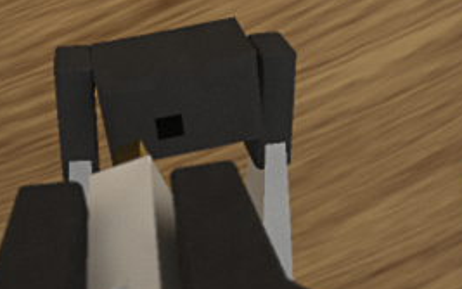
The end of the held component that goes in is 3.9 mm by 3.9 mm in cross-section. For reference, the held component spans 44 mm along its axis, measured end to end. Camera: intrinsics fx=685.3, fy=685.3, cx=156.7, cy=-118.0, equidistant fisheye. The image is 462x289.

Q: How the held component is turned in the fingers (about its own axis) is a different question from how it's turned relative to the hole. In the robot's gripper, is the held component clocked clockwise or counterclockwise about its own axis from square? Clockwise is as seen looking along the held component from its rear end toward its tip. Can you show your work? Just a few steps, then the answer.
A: Across its tip, its midline runs from (120, 156) to (144, 147)
Square in the fingers, that would run from (120, 153) to (145, 150)
So it's rolled about 15° counterclockwise
Final answer: counterclockwise
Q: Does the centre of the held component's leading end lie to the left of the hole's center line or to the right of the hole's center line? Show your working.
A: Tip at (132, 152), hole at (169, 127)
Gap along the axis ≈ 8.1 mm
Pushed straight in, it lands at (127, 123)
Its miss has a component of 40.4 px left
Scale that way ≈ 6.2 px/mm
Offset = 40.4 / 6.2 = 6.5 mm
Final answer: left
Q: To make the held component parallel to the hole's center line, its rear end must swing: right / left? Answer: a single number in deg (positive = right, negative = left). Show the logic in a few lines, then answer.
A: Tip at (132, 152)
20 mm back along its center line: (136, 244)
If it were straight, that would be at (150, 240)
The difference has a component of 14.1 px left
At about 7.93 px/mm, that's 14.1 / 7.93 = 1.8 mm
Its rear end leans asin(1.8 / 20) = 5° that way, so its tip points right
Final answer: 5
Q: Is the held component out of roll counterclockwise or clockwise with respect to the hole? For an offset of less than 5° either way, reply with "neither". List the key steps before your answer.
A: Across its tip, its midline runs from (120, 156) to (144, 147)
Matched to the hole, that would run from (120, 153) to (145, 150)
So it's rolled about 14° counterclockwise
Final answer: counterclockwise
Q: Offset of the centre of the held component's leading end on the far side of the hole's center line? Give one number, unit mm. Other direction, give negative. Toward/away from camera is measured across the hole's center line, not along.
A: -2.6
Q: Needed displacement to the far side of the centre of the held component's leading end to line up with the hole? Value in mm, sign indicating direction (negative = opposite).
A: 2.6
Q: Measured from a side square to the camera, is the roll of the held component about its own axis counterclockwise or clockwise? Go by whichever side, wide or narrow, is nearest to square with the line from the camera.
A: counterclockwise
